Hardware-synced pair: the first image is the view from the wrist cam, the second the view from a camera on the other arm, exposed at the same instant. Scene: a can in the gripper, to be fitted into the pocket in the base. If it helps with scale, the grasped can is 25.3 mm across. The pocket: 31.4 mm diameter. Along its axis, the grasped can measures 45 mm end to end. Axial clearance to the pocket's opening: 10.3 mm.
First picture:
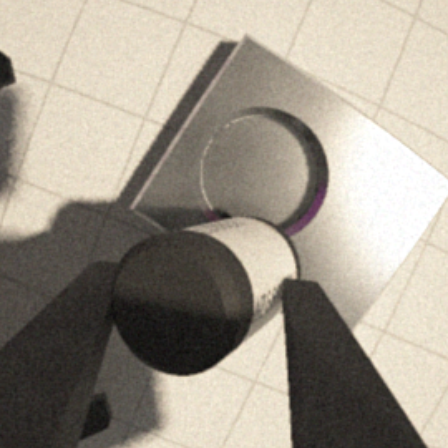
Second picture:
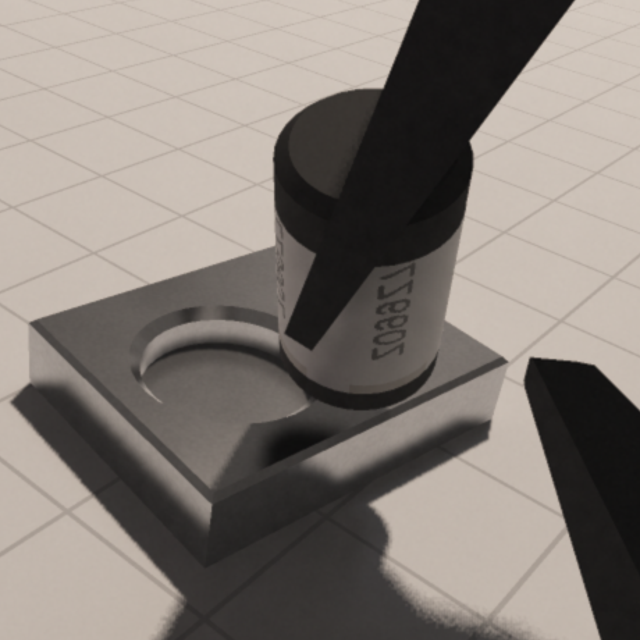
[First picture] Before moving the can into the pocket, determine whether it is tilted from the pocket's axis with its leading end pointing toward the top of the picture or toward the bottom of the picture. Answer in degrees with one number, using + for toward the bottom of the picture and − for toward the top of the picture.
2
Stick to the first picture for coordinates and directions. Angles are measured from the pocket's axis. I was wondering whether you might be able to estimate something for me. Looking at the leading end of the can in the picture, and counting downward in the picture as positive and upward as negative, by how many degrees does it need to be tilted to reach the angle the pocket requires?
-2°
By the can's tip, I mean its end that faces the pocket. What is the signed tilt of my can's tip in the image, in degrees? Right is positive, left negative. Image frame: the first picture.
22°
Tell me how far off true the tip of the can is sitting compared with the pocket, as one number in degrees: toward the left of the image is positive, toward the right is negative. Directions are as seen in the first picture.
-22°
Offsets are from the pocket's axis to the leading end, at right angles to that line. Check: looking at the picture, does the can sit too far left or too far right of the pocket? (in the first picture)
Too far left
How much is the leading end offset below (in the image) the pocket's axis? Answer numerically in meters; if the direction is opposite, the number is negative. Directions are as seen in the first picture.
0.0219
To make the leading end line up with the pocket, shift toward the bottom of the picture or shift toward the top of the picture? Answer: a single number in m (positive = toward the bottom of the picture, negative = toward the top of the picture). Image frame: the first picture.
-0.0219
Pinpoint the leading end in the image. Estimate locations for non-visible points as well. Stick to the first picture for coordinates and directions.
[252, 267]
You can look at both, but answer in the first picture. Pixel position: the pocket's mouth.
[261, 175]
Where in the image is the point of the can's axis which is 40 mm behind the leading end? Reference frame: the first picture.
[179, 303]
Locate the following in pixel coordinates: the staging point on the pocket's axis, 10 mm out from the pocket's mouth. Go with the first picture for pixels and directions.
[264, 177]
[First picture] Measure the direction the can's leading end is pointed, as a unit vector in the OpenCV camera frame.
[0.41, -0.15, 0.90]
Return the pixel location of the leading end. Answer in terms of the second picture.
[357, 350]
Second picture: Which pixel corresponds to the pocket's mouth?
[229, 359]
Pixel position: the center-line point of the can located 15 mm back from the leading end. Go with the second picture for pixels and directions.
[361, 293]
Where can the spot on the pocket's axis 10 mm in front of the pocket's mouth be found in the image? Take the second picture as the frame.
[234, 311]
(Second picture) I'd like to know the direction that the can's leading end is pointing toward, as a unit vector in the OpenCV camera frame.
[0.07, 0.60, 0.80]
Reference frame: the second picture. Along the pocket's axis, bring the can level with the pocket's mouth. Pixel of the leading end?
[347, 400]
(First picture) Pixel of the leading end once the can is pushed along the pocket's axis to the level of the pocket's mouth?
[250, 259]
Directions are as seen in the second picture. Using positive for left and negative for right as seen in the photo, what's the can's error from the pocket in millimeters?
-21.1 mm
